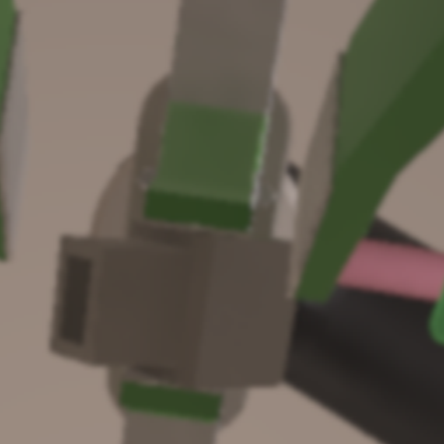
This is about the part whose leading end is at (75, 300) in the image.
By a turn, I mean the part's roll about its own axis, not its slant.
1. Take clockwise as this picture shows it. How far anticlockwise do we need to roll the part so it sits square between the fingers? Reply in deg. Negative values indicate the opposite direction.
0.0
